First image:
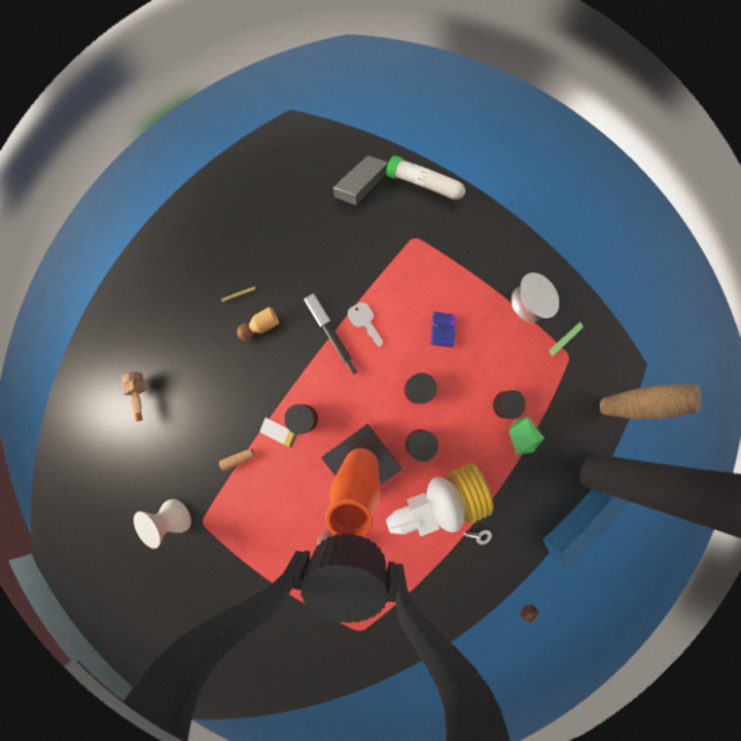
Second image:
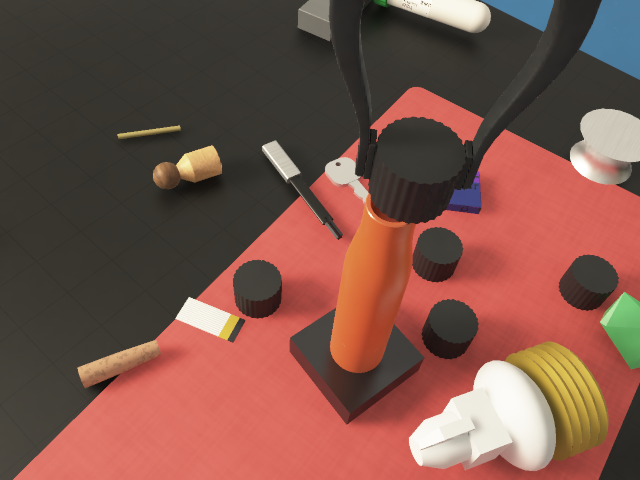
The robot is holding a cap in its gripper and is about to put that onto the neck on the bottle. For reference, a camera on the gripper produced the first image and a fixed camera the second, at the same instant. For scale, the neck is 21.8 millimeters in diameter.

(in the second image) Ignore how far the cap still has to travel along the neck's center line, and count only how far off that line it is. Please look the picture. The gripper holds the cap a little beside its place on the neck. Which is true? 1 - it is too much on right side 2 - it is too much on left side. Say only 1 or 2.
1
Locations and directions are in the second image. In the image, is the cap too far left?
No
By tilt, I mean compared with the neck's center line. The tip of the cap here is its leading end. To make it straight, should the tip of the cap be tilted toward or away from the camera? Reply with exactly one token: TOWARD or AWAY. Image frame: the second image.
TOWARD
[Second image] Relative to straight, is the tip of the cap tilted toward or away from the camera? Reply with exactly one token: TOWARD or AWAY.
AWAY
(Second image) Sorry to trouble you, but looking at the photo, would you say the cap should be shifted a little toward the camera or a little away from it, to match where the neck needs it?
away
